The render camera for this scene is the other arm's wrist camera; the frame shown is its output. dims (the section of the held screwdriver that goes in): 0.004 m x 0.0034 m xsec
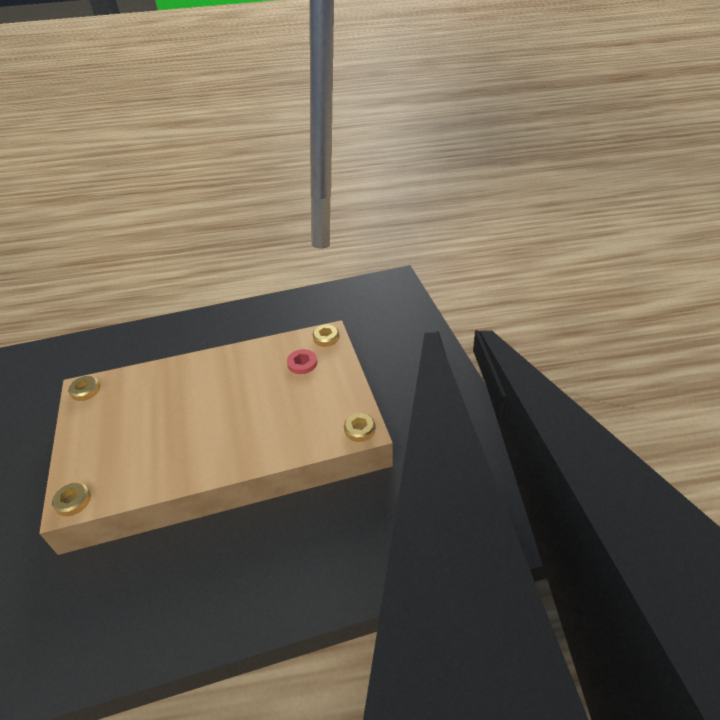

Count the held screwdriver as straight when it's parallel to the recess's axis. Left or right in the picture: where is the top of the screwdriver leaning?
Right
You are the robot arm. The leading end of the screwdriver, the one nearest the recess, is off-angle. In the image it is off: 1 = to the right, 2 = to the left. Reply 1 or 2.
2
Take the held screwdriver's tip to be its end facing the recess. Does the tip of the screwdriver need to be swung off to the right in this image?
Yes.
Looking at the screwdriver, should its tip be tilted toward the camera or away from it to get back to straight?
away
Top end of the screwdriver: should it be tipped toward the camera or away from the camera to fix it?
toward
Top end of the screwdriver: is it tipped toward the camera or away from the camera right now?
away
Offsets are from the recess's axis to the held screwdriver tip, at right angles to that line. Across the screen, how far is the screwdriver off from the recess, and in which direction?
7.4 mm to the right
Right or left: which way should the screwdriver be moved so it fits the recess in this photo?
left
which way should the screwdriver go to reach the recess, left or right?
left
